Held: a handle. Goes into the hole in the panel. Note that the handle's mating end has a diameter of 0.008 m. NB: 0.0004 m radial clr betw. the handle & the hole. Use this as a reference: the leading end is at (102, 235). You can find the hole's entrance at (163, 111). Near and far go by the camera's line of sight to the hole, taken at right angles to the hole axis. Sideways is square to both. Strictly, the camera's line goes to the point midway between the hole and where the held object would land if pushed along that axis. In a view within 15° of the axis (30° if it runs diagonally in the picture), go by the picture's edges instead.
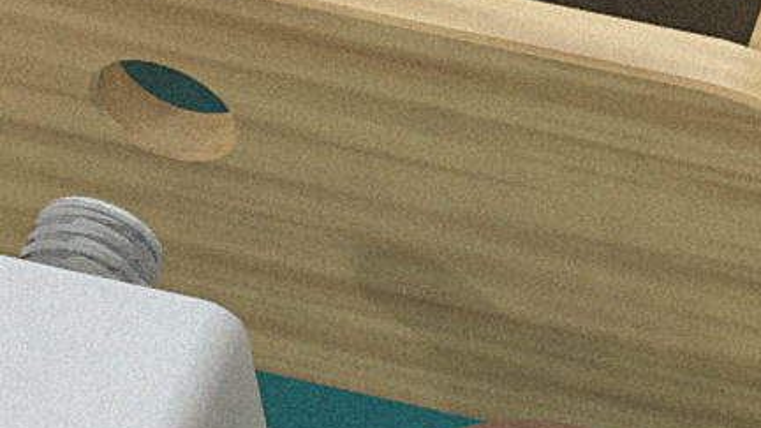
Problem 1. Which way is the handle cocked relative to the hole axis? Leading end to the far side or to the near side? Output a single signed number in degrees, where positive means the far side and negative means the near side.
0

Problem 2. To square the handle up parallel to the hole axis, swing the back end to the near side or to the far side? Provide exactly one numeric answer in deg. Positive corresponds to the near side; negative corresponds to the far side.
0

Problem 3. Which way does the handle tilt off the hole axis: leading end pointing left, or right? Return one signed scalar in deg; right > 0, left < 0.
0

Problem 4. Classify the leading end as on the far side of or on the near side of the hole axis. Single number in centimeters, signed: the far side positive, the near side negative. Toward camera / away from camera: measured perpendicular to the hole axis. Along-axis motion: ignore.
-0.16

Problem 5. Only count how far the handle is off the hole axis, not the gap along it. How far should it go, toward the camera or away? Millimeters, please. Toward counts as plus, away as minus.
-1.6 mm
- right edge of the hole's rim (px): (230, 141)
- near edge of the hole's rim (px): (180, 74)
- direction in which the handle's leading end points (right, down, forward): [0.25, -0.79, 0.56]
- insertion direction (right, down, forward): [0.25, -0.79, 0.56]
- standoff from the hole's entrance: 1.08 cm
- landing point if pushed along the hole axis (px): (166, 96)
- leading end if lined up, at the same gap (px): (99, 249)
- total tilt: 0°
